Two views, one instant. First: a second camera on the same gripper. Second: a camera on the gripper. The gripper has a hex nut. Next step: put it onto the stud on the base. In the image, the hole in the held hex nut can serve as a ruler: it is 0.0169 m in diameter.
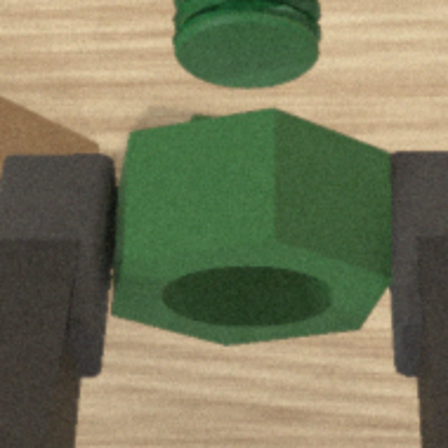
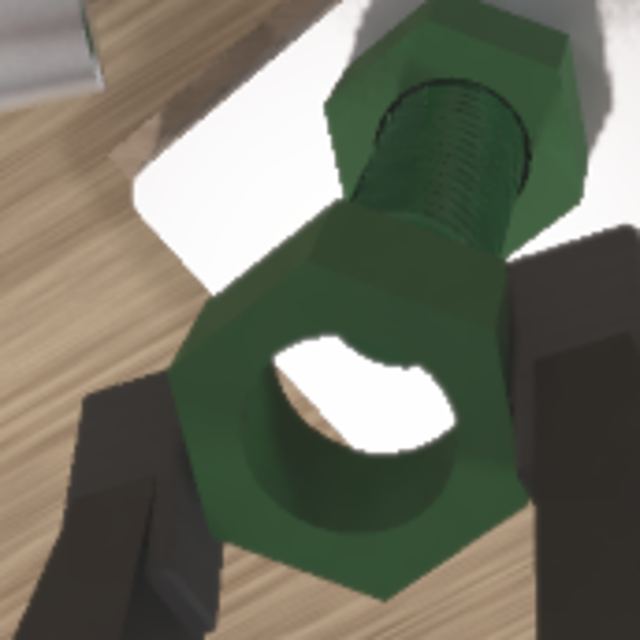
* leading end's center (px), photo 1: (249, 171)
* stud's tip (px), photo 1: (247, 56)
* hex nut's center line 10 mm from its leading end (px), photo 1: (248, 263)
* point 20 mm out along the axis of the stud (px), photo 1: (246, 232)
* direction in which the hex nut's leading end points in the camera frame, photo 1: [0.00, -0.90, 0.44]
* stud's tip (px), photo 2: (400, 293)
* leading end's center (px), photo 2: (374, 360)
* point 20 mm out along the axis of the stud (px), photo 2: (363, 394)
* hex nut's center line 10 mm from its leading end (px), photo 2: (355, 416)
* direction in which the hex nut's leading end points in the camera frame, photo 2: [0.15, -0.41, 0.90]
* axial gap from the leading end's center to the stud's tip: 13.4 mm
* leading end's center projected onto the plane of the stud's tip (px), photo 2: (398, 296)
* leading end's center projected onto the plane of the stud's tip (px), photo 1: (249, 56)
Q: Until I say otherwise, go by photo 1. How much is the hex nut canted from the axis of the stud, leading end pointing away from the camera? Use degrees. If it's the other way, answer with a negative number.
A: 0
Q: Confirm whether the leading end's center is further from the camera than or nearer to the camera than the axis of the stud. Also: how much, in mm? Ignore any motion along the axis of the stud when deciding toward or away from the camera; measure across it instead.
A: nearer, 0.2 mm
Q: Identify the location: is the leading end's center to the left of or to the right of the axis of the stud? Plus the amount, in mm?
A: right, 0.2 mm
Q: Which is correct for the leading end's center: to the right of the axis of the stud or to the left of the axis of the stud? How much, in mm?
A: right, 0.2 mm
